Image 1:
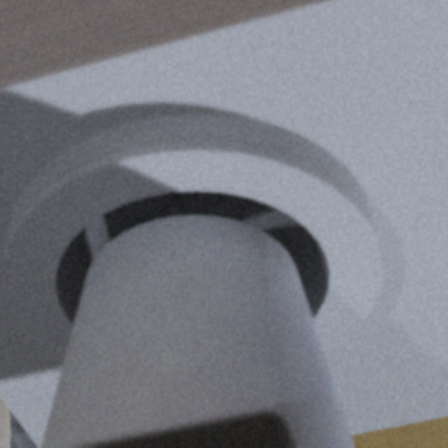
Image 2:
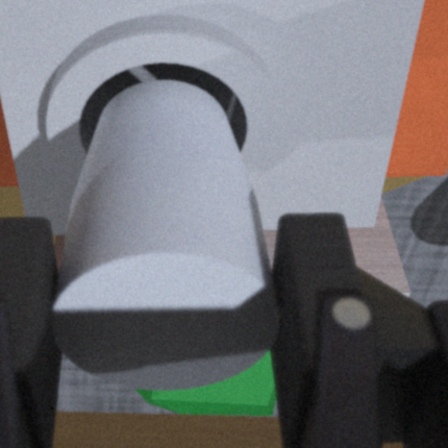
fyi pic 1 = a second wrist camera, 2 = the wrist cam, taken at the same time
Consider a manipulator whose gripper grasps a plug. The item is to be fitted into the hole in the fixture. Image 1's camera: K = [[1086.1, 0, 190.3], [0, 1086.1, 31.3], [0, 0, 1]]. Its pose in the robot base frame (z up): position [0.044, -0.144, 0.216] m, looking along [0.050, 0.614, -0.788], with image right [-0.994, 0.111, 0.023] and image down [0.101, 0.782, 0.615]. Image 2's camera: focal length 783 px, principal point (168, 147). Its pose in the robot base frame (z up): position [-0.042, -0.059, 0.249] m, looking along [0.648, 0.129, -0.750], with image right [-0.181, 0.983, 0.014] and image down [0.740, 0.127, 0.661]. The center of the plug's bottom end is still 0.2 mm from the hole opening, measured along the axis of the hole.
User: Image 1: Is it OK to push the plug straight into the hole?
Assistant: Yes. It's lined up and straight, so slide it straight in.
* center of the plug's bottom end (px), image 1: (192, 287)
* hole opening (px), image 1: (192, 286)
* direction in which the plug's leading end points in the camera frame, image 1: [-0.02, -0.62, 0.79]
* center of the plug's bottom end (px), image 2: (163, 132)
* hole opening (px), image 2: (163, 131)
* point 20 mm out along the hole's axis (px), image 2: (164, 206)
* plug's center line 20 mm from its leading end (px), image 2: (164, 207)
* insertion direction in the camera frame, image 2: [-0.01, -0.66, 0.75]
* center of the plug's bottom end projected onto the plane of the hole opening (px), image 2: (163, 132)
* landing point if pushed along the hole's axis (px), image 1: (192, 286)
